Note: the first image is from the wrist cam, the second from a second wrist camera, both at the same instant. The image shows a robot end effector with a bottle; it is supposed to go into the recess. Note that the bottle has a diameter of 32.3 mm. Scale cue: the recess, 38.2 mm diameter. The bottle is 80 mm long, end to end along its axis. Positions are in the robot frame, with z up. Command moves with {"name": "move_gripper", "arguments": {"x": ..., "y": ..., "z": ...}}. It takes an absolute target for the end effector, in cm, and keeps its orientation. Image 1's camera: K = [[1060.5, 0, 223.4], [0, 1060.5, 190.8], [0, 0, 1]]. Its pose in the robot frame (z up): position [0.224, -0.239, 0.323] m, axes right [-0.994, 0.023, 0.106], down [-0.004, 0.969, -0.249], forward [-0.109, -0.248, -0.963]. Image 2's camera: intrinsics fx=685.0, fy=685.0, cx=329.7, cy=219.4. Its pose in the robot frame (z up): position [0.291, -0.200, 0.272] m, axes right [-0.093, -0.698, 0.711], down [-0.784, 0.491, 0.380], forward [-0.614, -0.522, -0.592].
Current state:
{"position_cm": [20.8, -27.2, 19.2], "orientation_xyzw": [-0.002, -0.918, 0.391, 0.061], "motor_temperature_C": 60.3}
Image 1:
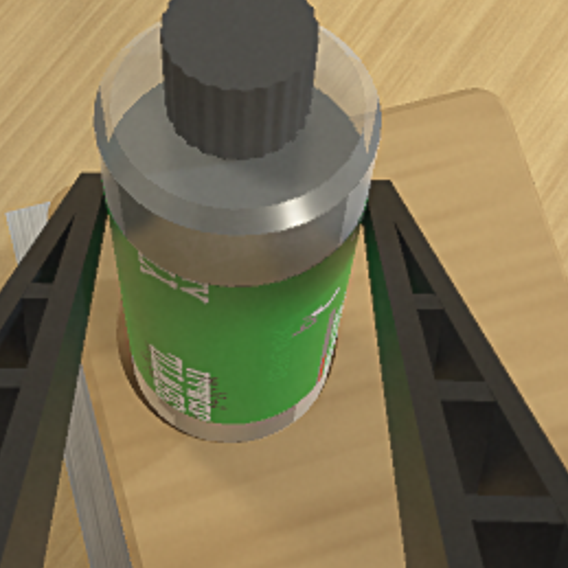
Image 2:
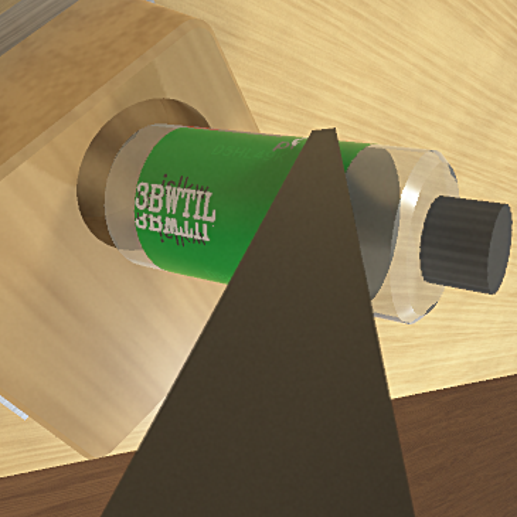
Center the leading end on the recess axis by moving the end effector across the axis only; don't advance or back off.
{"name": "move_gripper", "arguments": {"x": 20.8, "y": -27.7, "z": 19.2}}
